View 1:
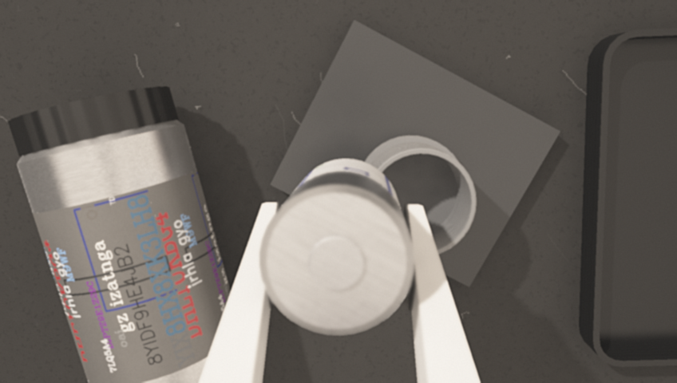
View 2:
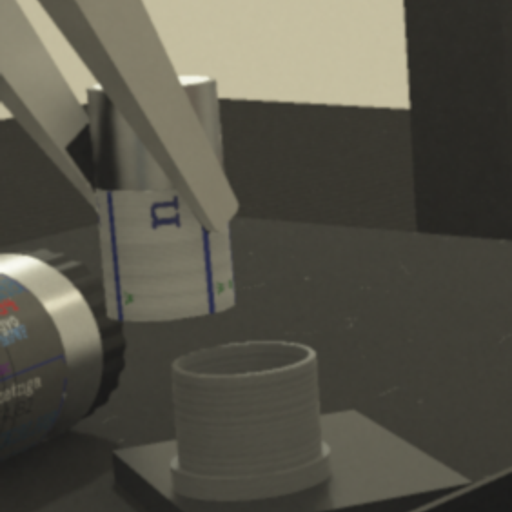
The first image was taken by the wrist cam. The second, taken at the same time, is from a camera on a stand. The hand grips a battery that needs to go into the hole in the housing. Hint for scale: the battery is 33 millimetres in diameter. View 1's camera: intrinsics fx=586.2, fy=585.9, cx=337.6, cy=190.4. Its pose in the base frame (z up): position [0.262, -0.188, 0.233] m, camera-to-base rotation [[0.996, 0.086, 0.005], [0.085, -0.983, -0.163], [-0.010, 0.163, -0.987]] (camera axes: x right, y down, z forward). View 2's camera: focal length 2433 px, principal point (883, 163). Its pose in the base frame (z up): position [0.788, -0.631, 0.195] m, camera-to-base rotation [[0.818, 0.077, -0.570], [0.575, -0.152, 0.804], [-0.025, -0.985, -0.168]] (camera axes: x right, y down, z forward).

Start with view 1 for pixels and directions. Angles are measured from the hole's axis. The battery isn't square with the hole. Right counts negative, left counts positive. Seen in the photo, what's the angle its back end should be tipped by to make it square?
-2°
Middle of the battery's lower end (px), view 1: (346, 210)
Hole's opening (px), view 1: (420, 203)
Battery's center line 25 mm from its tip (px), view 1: (342, 227)
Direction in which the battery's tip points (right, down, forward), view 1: [0.05, -0.14, 0.99]
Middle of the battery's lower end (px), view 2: (171, 309)
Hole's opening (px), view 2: (243, 358)
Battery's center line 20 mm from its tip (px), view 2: (165, 236)
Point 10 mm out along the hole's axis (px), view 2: (241, 321)
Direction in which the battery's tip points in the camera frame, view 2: [0.05, 0.99, 0.13]
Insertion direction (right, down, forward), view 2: [0.03, 0.99, 0.17]
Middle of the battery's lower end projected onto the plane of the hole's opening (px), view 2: (174, 349)
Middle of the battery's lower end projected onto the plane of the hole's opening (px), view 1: (345, 204)
